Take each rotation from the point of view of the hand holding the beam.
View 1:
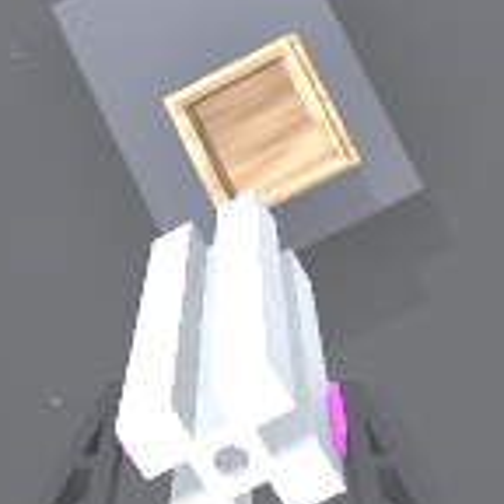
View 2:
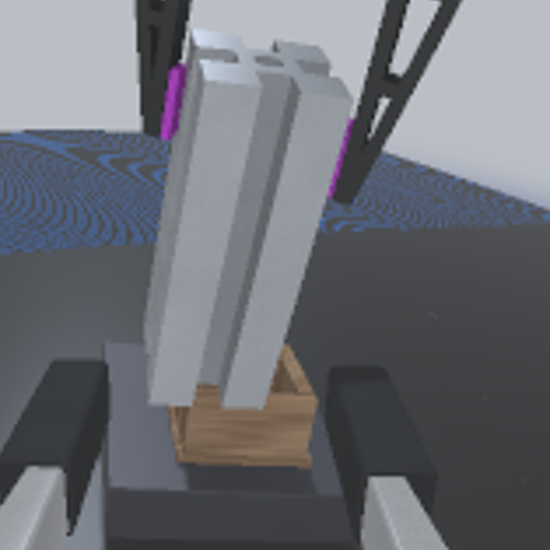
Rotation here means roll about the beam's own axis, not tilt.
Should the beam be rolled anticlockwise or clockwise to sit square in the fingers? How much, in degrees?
Clockwise, 29.1°
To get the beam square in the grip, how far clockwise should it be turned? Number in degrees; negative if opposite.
29.1
